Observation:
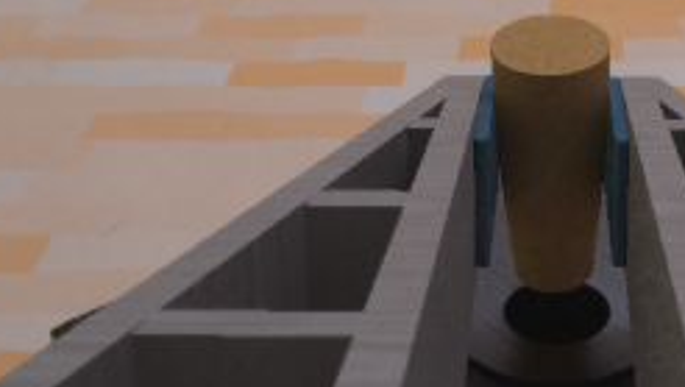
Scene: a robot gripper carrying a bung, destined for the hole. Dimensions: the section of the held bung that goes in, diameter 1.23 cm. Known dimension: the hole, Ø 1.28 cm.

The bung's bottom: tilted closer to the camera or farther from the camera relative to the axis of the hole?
farther
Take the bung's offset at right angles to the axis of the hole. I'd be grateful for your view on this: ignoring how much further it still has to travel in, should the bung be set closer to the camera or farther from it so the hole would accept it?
closer
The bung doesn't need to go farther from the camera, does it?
No, it doesn't.
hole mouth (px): [557, 310]
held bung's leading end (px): [554, 267]
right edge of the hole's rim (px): [610, 311]
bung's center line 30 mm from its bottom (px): [550, 50]
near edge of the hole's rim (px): [556, 345]
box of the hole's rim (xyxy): [503, 278, 610, 345]
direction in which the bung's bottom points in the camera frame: [0.01, 0.82, 0.57]
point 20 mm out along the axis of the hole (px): [558, 168]
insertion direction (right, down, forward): [-0.01, 0.84, 0.54]
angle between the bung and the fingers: 73°
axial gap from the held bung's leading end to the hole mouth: 2.6 mm
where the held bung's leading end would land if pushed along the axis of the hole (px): [553, 284]
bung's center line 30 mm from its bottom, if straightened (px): [555, 46]
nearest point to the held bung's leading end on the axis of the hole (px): [557, 293]
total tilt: 2°
